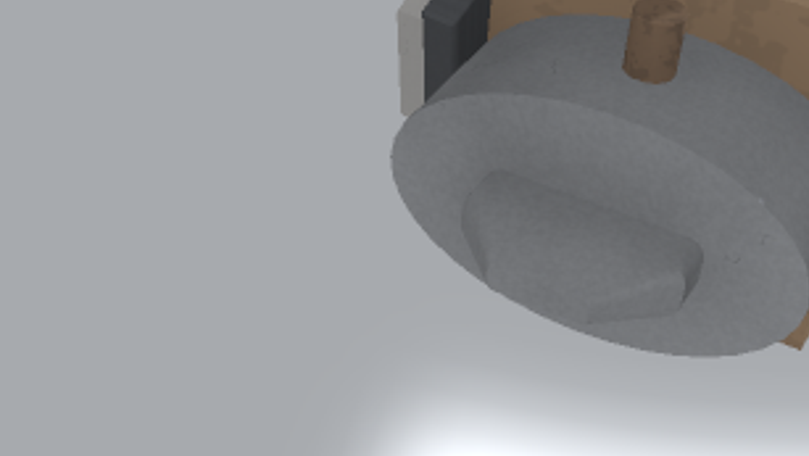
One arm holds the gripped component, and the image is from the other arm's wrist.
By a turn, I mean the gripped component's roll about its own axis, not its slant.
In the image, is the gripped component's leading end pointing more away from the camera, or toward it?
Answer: Toward
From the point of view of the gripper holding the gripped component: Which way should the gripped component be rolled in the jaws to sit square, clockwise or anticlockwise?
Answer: Anticlockwise
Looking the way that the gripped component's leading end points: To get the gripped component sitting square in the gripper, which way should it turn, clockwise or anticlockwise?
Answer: Anticlockwise
